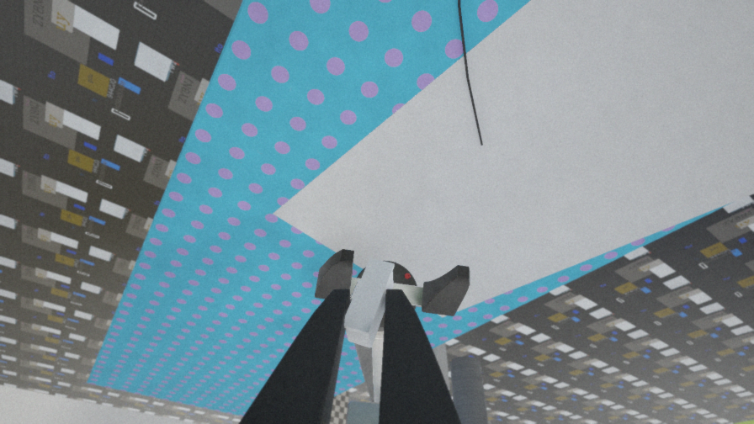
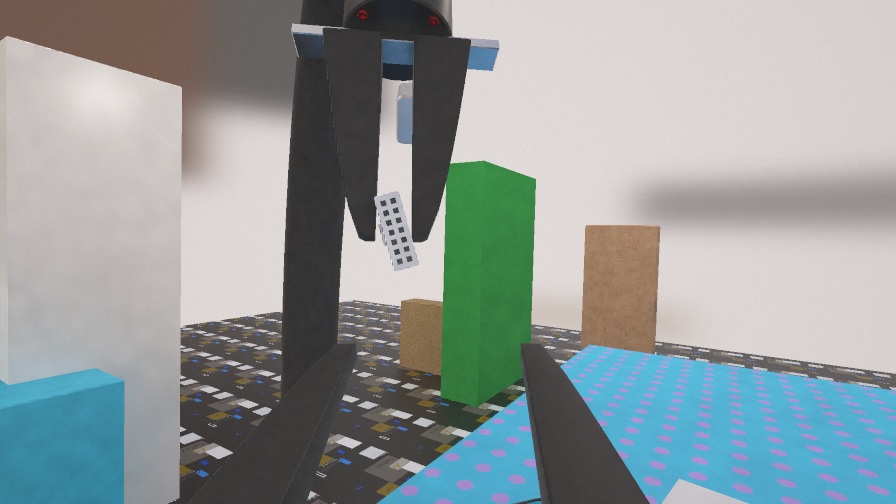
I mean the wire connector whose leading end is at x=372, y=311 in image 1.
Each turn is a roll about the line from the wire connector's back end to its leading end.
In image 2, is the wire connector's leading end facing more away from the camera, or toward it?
Toward
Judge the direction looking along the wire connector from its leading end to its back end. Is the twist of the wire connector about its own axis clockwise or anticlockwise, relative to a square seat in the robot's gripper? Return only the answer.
Anticlockwise
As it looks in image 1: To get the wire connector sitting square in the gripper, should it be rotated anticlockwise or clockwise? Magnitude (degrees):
17 degrees anticlockwise
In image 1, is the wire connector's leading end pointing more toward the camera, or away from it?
Away
